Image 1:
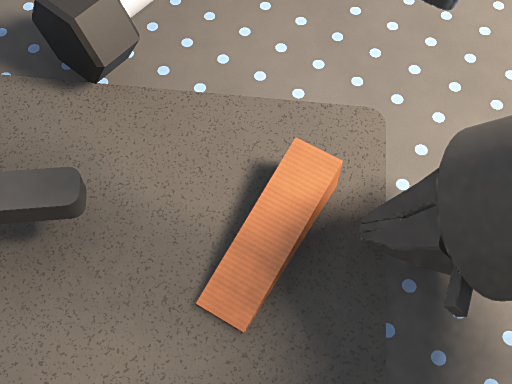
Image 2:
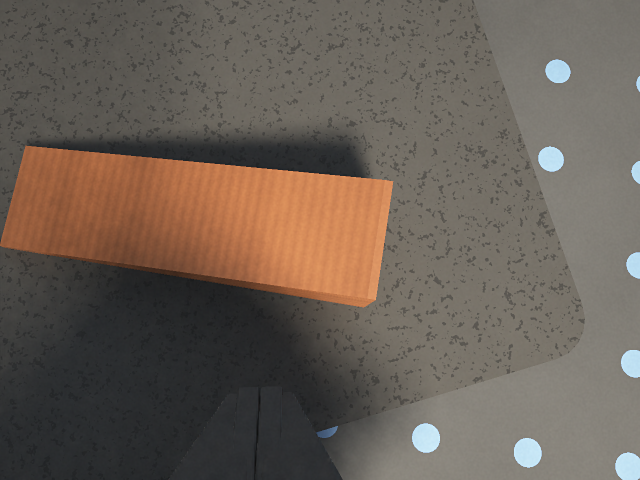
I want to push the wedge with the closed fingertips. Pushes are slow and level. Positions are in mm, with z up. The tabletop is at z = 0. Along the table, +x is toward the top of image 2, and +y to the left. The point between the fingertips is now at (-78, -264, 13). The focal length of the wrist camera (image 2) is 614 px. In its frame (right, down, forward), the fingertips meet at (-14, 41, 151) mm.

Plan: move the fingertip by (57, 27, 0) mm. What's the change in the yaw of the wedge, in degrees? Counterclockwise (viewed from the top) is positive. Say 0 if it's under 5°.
-34

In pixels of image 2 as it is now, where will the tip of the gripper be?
(160, 181)

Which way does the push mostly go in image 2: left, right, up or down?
up

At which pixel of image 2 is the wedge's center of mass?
(238, 228)

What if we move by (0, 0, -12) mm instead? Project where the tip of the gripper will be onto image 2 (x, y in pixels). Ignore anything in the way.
(264, 402)
